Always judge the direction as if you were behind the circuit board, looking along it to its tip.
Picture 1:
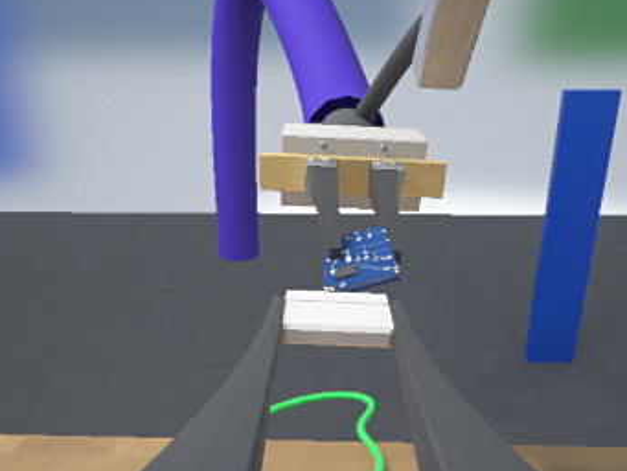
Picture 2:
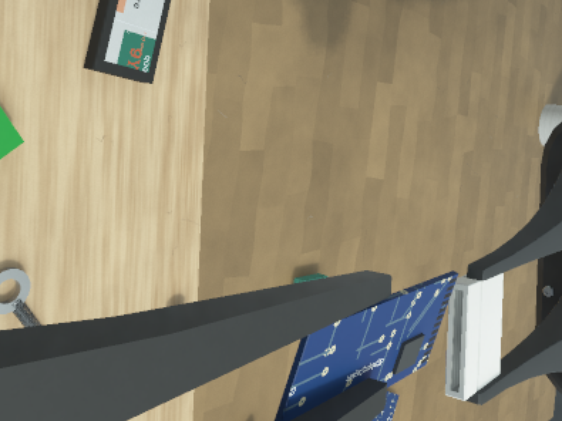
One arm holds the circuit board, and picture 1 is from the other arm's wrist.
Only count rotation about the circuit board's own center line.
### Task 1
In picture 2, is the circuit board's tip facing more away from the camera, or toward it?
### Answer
away
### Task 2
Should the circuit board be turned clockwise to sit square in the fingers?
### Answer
no
